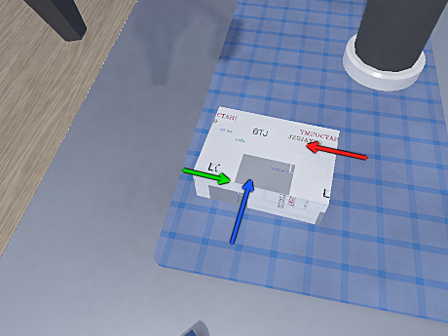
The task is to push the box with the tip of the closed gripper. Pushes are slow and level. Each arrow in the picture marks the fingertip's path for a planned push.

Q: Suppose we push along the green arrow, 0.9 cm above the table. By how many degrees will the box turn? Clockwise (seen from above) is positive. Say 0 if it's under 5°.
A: -11
